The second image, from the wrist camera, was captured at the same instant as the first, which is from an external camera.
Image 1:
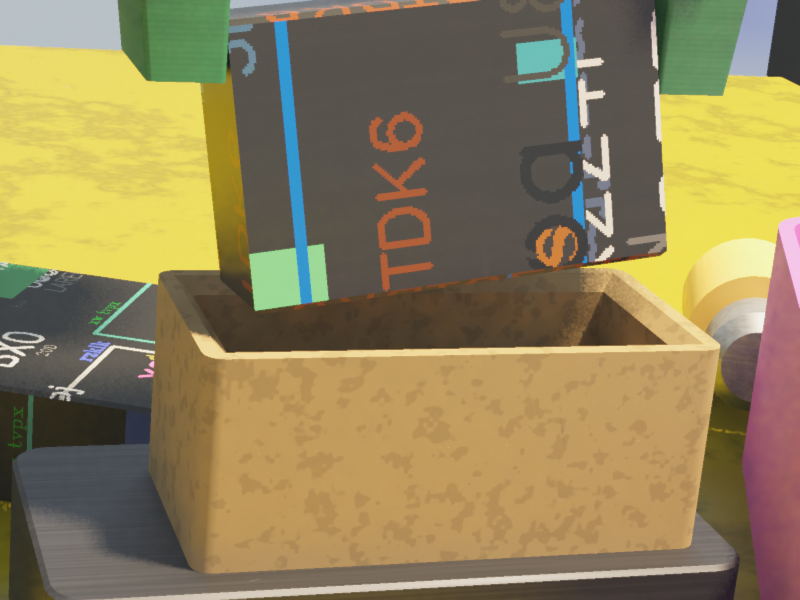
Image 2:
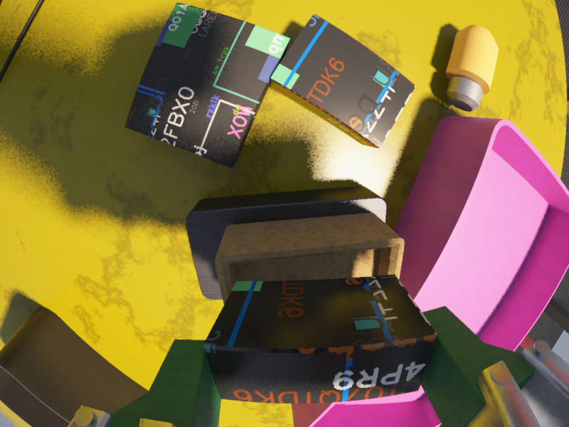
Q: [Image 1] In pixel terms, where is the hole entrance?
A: [435, 309]
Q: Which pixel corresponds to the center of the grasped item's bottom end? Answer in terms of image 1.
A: [441, 270]
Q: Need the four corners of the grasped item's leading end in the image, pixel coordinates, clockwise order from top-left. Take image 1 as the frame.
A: [227, 285], [601, 232], [660, 256], [259, 314]
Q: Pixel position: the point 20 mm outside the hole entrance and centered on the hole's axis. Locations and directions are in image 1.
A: [450, 150]
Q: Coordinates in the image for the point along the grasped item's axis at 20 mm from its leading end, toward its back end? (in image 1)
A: [429, 105]
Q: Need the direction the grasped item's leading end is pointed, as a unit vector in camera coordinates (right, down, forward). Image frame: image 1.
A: [0.08, 0.97, 0.22]
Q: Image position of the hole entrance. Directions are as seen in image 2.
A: [315, 289]
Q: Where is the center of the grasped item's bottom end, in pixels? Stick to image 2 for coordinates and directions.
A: [316, 304]
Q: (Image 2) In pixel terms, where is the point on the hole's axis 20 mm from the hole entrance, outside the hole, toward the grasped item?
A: [327, 330]
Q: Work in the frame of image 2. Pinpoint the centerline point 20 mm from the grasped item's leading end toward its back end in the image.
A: [319, 344]
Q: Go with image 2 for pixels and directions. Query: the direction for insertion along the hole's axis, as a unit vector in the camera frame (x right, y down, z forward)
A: [-0.07, -0.33, 0.94]
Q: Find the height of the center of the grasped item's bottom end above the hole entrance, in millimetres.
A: 5.6
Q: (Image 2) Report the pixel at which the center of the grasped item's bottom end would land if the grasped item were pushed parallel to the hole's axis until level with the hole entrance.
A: [314, 294]
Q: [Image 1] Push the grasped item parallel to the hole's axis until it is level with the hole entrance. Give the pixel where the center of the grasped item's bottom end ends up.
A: [437, 314]
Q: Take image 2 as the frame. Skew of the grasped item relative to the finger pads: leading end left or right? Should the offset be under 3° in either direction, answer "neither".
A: right
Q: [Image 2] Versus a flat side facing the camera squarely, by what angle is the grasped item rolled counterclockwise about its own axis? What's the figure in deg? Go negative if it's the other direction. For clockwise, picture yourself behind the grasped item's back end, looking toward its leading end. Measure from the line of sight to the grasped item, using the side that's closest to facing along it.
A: -3
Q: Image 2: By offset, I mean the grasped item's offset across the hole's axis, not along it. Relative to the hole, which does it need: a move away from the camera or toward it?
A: toward
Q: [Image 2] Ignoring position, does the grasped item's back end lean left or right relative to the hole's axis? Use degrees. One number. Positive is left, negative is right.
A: +6
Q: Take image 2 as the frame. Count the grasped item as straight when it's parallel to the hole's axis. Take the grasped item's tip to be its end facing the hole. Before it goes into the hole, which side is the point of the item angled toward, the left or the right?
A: It's angled toward the right.
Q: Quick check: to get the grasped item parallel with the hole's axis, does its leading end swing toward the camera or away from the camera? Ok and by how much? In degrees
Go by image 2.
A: 9° toward
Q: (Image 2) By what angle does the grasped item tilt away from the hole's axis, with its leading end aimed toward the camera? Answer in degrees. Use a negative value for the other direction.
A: -9
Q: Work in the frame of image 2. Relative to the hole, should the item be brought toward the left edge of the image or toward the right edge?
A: It should be brought toward the right edge.
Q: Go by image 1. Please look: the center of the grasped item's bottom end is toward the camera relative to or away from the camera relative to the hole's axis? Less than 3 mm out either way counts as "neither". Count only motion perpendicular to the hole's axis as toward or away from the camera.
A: neither
